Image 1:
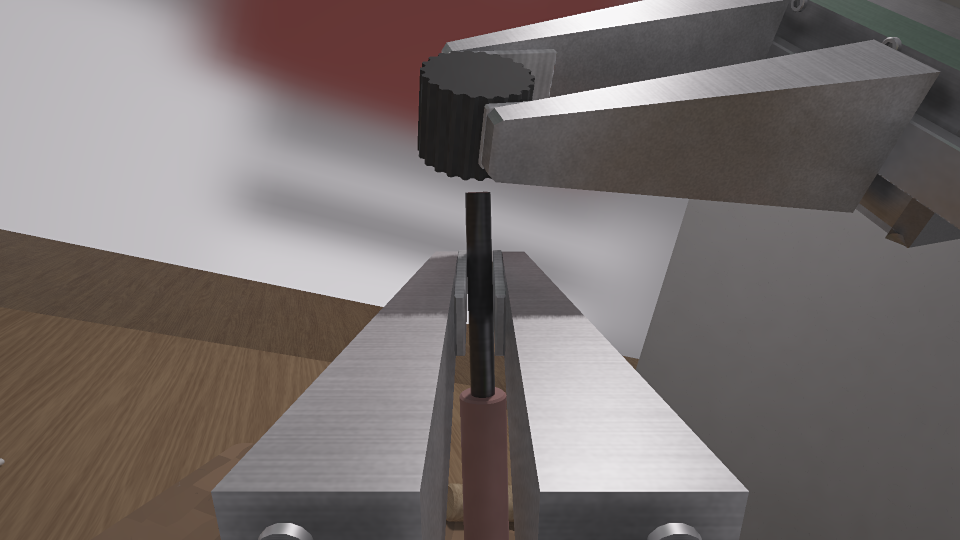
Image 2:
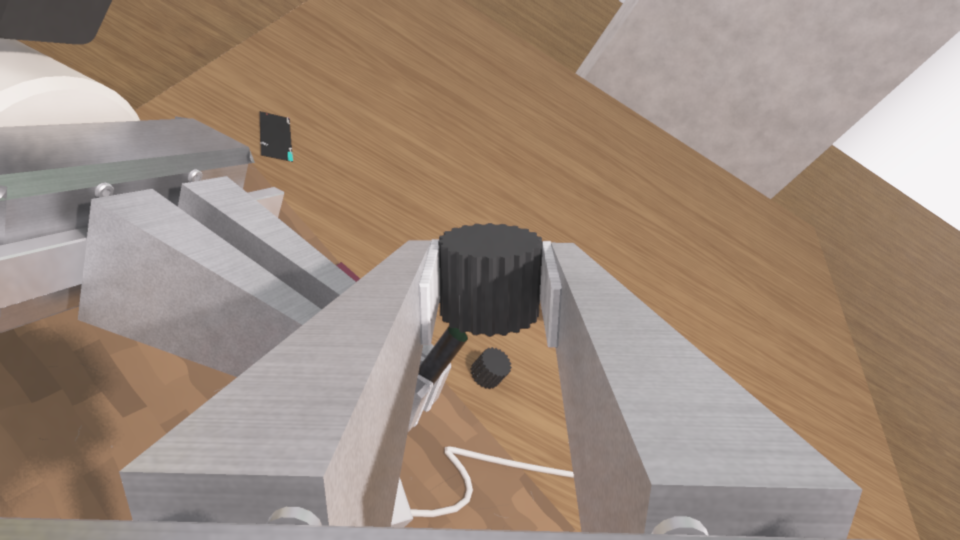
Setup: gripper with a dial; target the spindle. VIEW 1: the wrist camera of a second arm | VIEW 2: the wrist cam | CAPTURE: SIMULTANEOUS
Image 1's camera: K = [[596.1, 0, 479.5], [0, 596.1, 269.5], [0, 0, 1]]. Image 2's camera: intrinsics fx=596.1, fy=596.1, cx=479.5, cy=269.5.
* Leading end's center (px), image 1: (470, 152)
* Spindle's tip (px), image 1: (477, 192)
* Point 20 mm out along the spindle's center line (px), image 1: (475, 111)
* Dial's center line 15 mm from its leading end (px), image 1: (475, 97)
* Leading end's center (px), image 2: (489, 312)
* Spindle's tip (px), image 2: (457, 333)
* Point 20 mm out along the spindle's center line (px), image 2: (497, 279)
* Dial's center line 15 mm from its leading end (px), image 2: (490, 261)
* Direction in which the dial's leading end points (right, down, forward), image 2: [-0.01, 0.92, 0.38]
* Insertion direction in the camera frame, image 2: [-0.54, 0.75, 0.39]
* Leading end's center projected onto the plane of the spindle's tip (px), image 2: (469, 338)
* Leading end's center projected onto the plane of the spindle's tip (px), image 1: (471, 192)
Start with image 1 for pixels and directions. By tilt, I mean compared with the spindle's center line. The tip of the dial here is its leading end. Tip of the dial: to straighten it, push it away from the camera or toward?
Toward
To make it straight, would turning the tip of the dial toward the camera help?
Yes
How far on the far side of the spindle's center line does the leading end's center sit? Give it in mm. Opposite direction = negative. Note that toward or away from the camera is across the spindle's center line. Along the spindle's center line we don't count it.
+3
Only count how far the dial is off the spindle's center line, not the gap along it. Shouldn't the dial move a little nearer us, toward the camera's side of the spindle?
Yes
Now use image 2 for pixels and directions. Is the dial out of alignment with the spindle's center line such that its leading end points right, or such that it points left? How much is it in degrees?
Right, 32°
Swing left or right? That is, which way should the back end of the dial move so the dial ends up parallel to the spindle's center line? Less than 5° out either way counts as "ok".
Right
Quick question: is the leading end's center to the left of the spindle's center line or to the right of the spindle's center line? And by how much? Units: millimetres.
Right, 3 mm
